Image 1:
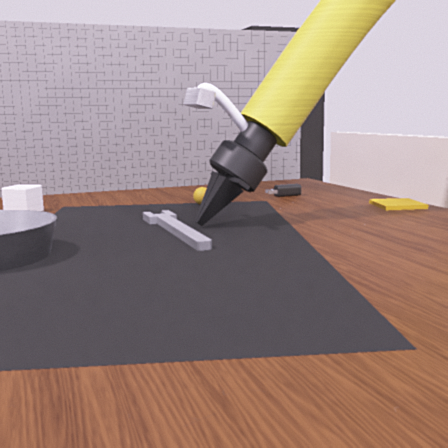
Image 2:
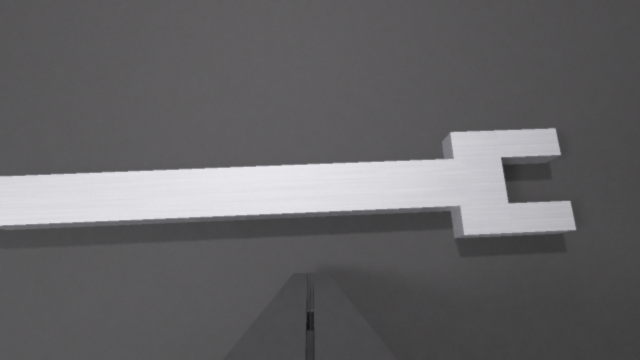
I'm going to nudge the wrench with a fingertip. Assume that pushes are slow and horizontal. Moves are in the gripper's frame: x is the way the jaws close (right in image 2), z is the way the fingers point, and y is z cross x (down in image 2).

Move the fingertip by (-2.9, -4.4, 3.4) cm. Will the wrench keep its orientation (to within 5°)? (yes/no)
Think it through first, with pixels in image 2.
The push goes from (310, 281) to (237, 135).
In image 2, it goes mostly up.
The center of mass is at (306, 191).
The push's line passes left of the center of mass.
Pushing up, left of the center of mass, turns it clockwise.
Answer: no
